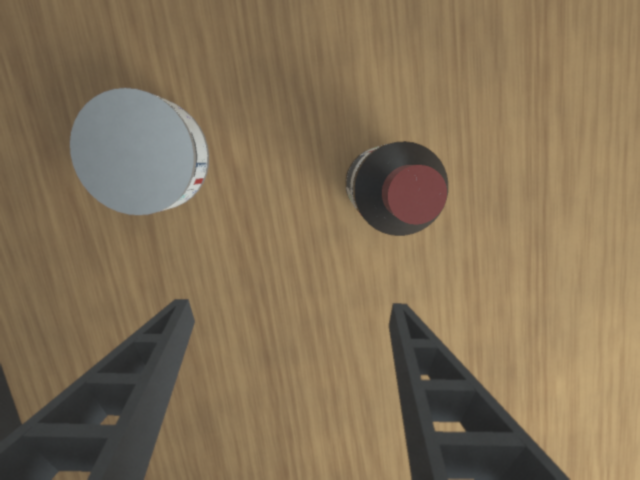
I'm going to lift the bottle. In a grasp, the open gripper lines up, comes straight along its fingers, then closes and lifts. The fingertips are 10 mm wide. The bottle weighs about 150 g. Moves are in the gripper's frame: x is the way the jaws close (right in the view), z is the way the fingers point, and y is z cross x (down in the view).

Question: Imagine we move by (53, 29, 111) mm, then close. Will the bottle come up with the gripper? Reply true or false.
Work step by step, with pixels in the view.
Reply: Open fingertips: (344, 205) and (445, 207)
Their height above the table: 73 mm
Way in: clear.
The fingers overlap it by 23 mm from their tips.
Width at the pads: 51 mm
Once gripped, the pads press on it about 15° from head-on.
Weight: about 150 g
Center of mass: (390, 186)
The pads can hold that.
Answer: true
